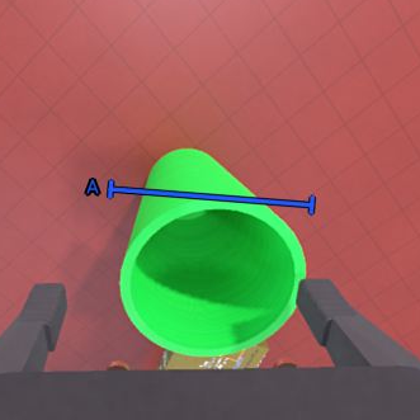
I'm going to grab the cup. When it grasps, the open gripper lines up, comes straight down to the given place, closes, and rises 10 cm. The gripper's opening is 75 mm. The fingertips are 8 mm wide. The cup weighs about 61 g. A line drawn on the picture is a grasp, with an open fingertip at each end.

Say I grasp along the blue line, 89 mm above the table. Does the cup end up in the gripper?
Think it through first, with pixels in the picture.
Open fingertips: (110, 189) and (311, 205)
Way in: clear.
The fingers overlap it by 21 mm from their tips.
They meet a corner or a slope.
That's too steep for friction to hold.
Answer: No
